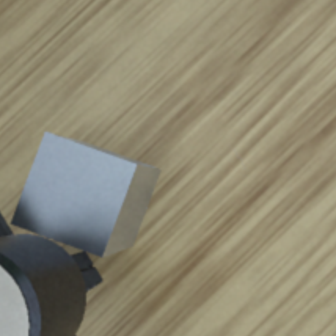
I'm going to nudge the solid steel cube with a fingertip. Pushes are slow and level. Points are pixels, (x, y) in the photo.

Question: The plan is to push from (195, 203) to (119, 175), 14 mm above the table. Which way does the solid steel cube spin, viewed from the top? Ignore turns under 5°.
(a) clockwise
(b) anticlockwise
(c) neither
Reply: b

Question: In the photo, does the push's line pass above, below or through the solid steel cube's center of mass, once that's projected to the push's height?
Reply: Above it

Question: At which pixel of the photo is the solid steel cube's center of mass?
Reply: (93, 194)

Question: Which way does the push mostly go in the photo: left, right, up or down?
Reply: left
